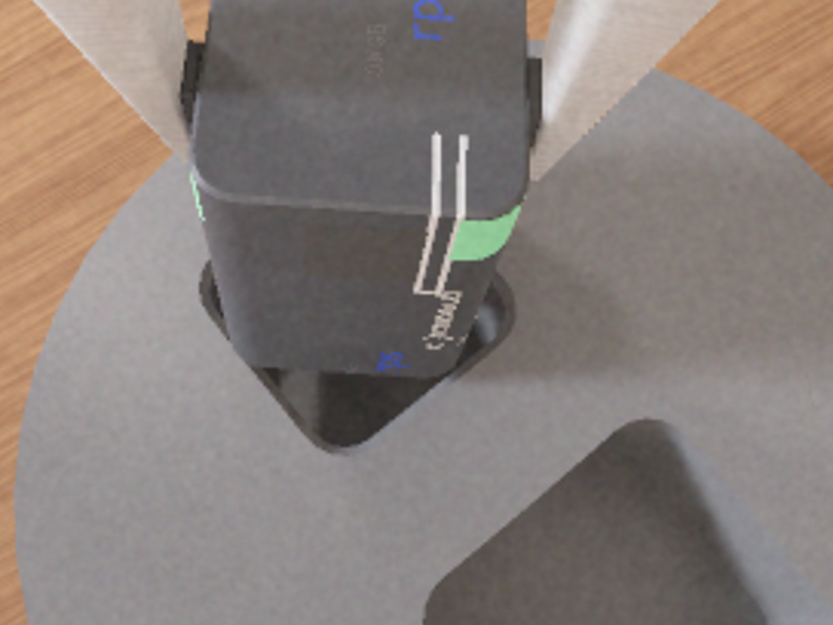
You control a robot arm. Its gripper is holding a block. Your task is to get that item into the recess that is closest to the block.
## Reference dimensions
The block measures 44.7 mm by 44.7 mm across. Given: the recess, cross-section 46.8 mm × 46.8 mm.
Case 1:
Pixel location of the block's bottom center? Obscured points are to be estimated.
[350, 265]
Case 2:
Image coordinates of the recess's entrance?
[357, 297]
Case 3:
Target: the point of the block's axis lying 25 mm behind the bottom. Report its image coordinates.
[354, 212]
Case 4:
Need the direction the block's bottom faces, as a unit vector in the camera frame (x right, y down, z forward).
[-0.02, 0.37, 0.93]
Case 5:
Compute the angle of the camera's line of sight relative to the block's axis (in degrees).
22°
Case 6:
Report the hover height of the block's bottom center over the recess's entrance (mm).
3.0 mm
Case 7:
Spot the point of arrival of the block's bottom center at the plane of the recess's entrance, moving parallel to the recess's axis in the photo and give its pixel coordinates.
[350, 270]
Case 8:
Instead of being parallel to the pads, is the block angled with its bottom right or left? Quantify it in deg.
Left, 2°
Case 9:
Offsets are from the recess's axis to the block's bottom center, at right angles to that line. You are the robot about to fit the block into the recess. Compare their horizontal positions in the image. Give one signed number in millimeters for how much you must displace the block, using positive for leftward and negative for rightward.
-1.4 mm
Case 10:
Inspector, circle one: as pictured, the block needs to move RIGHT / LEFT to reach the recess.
Right
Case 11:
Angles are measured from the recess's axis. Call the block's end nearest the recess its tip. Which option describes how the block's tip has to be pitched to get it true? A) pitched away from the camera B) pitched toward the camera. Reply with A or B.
A
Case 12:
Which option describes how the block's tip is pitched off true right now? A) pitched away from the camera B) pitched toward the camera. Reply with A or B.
B
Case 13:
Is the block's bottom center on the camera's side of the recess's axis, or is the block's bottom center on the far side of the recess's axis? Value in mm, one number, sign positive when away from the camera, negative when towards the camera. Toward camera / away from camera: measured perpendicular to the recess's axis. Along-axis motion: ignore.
5.7
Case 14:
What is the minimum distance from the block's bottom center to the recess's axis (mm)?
5.8 mm
